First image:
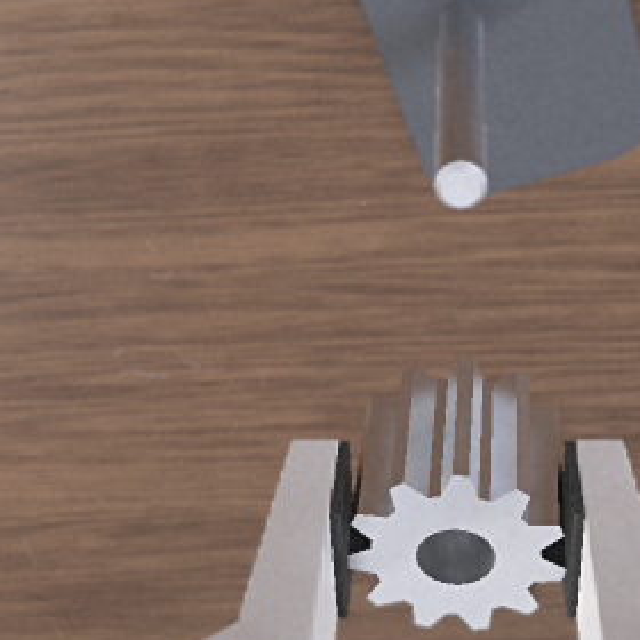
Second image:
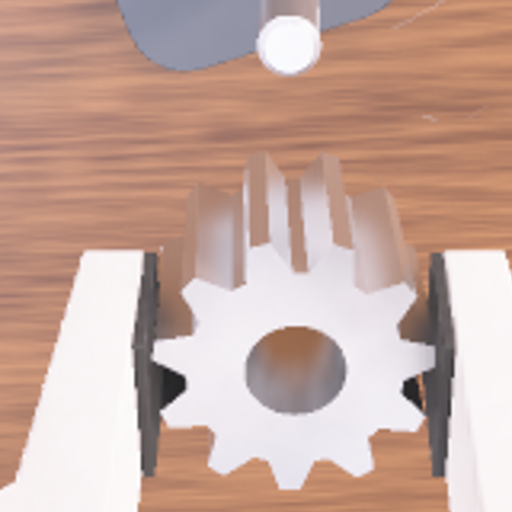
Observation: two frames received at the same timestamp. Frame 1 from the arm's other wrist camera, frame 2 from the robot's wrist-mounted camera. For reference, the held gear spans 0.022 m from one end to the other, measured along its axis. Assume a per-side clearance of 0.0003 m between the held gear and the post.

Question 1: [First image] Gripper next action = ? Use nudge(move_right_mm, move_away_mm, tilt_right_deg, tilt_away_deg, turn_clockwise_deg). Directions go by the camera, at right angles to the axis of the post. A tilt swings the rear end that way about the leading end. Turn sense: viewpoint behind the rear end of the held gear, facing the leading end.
nudge(0.0, 1.5, 2, 0, 0)
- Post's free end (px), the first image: (460, 188)
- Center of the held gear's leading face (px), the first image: (461, 438)
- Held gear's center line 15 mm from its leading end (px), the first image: (457, 516)
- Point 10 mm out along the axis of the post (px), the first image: (461, 218)
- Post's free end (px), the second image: (289, 48)
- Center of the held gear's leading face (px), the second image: (288, 267)
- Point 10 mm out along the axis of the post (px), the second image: (289, 71)
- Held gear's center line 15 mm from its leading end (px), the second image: (292, 334)
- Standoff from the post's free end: 68 mm
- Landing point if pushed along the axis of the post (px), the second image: (289, 58)
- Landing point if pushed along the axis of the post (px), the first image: (460, 180)
